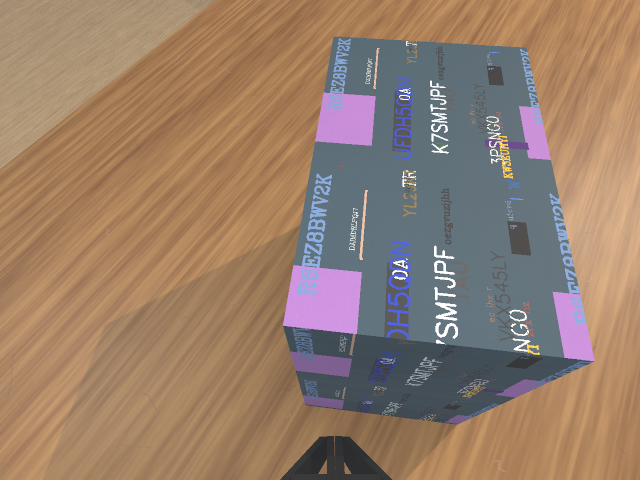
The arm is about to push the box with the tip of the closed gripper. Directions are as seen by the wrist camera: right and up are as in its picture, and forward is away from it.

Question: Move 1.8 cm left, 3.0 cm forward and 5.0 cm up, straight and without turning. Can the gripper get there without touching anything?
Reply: No.

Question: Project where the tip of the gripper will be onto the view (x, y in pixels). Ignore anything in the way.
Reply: (270, 230)

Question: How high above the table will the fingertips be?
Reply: 6.1 cm

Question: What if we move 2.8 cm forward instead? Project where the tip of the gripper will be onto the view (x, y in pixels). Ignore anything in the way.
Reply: (331, 399)

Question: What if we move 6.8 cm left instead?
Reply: (36, 447)
